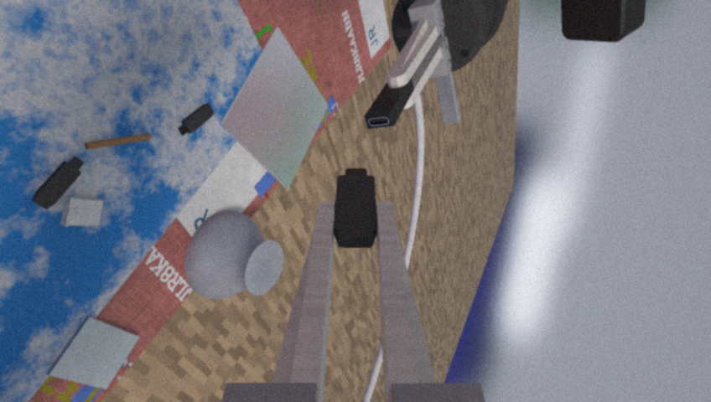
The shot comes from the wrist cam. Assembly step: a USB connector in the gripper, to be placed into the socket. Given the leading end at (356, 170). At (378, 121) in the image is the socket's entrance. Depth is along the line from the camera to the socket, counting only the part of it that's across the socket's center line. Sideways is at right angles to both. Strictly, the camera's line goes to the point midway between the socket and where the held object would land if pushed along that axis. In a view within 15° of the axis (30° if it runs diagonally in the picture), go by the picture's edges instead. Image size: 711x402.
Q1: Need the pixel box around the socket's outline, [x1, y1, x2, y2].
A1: [369, 117, 388, 125]

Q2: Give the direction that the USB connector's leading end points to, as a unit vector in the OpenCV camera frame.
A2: [-0.01, -0.57, 0.82]

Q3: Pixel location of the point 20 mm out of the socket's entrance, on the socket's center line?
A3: (363, 146)

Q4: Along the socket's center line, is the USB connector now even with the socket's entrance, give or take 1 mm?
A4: no

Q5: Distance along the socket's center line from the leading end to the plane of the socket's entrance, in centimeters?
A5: 3.03 cm

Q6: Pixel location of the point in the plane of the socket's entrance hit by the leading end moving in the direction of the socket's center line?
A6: (380, 130)

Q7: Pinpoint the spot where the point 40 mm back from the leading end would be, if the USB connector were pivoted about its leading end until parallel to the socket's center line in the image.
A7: (311, 245)

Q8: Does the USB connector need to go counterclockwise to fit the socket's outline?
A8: Yes

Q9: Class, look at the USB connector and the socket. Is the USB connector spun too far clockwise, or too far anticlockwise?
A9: clockwise

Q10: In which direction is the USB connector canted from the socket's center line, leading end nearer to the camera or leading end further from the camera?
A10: further

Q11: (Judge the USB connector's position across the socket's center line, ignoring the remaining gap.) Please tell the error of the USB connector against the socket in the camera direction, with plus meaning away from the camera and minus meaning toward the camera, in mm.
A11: +3.4 mm

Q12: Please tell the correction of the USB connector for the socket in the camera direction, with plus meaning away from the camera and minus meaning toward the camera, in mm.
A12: -3.4 mm

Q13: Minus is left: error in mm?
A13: 2.4 mm

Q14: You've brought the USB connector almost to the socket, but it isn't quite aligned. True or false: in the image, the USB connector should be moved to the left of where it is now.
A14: True

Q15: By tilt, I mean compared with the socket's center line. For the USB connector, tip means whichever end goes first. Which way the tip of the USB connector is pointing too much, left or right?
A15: It points too much to the left.

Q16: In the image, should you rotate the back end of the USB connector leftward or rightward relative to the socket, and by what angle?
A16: Leftward, 15°

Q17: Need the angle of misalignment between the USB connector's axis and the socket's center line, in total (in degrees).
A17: 20 degrees
